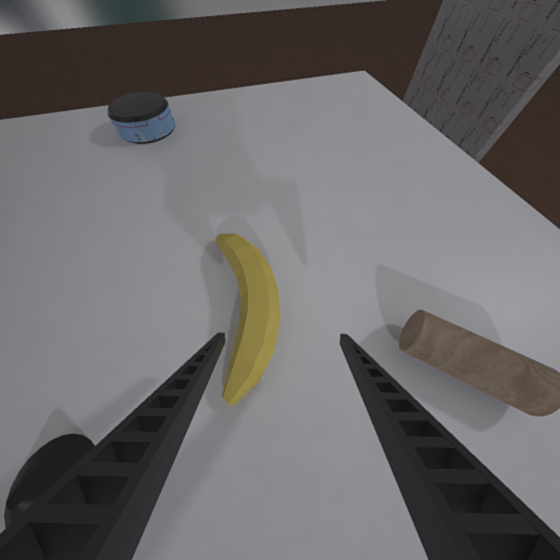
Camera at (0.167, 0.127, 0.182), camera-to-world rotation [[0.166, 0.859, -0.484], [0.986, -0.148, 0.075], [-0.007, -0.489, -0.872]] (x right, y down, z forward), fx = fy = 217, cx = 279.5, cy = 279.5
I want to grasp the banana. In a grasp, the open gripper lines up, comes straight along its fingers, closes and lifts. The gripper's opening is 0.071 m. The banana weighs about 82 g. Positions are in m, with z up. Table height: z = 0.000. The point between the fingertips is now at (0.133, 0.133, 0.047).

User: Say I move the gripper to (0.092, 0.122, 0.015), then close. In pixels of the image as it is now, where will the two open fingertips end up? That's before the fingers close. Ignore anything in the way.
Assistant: (217, 301) and (302, 301)

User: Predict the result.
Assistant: It's held firmly, and lifts cleanly.
